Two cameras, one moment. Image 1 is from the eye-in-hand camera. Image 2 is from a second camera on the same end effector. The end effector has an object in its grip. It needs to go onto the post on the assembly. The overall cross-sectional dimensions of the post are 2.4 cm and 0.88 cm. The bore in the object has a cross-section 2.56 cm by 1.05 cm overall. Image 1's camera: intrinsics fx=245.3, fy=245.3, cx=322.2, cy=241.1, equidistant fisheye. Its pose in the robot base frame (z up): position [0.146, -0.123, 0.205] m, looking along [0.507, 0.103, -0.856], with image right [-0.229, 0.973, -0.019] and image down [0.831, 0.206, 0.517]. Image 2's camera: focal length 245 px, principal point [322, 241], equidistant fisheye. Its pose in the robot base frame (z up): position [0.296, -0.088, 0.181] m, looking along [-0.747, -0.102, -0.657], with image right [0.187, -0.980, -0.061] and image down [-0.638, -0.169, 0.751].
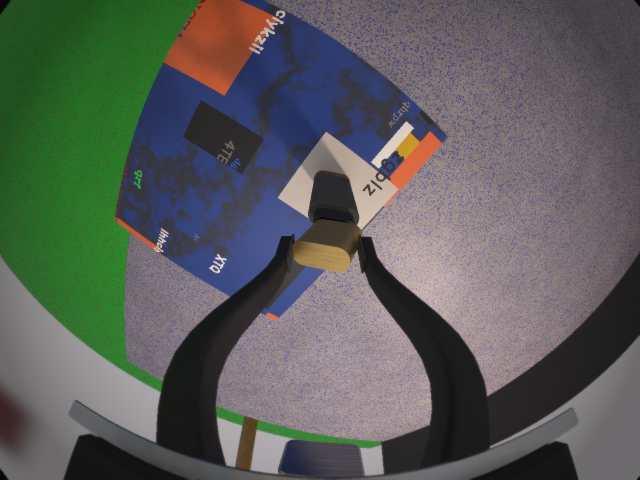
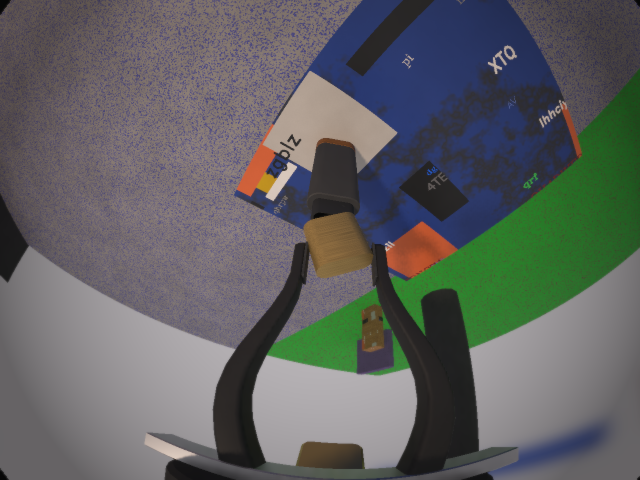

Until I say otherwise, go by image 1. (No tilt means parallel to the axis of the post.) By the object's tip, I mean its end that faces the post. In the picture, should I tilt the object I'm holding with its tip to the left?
Yes
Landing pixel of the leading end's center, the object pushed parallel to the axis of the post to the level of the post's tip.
[336, 228]
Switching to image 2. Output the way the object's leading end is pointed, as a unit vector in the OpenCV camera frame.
[-0.26, -0.76, 0.60]
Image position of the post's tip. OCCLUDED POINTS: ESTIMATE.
[332, 219]
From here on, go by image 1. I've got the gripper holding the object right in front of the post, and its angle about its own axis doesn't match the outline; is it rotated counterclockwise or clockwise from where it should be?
It's rotated 11° counterclockwise from where it should be.
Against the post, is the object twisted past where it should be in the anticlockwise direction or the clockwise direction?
anticlockwise
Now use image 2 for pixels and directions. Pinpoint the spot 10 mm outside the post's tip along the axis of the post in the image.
[331, 233]
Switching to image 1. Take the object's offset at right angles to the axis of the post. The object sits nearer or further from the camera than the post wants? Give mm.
Further, 1.7 mm.
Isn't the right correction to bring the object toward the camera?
Yes
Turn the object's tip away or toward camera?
toward
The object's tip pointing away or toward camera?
away
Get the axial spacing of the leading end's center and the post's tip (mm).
4.6
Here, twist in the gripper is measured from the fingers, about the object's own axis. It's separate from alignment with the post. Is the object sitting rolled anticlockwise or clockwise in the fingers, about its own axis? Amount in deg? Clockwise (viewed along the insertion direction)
1° clockwise
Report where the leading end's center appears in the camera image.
[337, 232]
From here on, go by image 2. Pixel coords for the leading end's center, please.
[329, 223]
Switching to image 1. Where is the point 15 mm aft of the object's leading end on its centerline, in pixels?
[328, 244]
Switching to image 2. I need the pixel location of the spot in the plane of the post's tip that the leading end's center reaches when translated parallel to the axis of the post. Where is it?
[329, 217]
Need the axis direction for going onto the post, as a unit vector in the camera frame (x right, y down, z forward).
[0.06, -0.75, 0.66]
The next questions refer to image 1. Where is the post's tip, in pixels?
[334, 225]
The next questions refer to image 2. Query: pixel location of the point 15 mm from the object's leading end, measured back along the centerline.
[337, 245]
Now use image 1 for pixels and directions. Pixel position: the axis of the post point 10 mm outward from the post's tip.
[334, 234]
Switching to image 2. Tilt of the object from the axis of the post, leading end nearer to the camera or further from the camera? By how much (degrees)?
2° nearer
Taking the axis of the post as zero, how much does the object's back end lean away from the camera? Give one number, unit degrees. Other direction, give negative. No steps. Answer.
2
